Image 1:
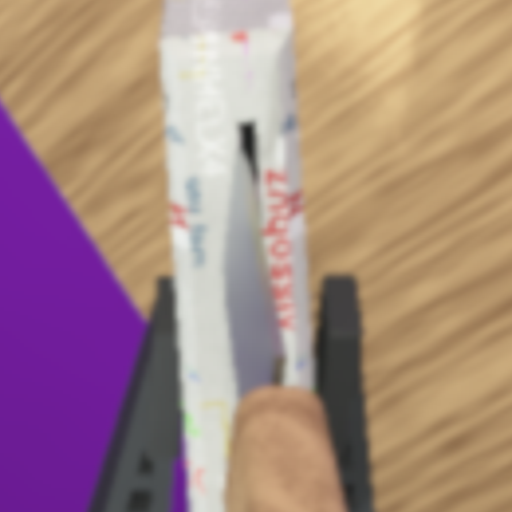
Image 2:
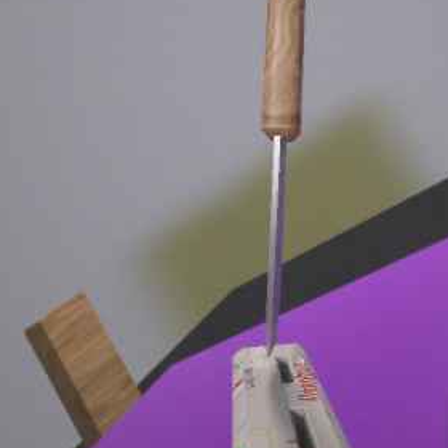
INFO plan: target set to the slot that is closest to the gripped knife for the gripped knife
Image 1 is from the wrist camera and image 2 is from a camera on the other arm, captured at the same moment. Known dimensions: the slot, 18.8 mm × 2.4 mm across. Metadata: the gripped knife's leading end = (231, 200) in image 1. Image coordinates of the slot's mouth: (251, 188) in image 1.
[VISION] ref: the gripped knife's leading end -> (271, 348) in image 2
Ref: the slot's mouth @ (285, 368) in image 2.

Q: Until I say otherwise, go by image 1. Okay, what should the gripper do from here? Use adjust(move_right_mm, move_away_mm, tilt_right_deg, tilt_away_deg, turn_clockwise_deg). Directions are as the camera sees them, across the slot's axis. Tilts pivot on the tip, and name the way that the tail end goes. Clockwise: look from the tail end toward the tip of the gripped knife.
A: adjust(2.8, 0.6, -5, 0, -10)
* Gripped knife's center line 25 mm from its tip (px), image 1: (250, 313)
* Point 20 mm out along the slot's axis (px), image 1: (254, 273)
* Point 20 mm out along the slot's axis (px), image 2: (281, 270)
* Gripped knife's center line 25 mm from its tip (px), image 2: (277, 229)
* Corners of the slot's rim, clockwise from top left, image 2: (276, 356), (286, 355), (295, 381), (283, 382)
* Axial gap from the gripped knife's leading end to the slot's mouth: 4.0 mm
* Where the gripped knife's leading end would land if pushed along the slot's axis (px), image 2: (272, 368)
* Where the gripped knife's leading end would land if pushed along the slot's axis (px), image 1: (231, 185)
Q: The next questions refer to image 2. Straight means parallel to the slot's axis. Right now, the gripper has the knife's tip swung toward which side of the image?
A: Left
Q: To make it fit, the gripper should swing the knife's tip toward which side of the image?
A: Right
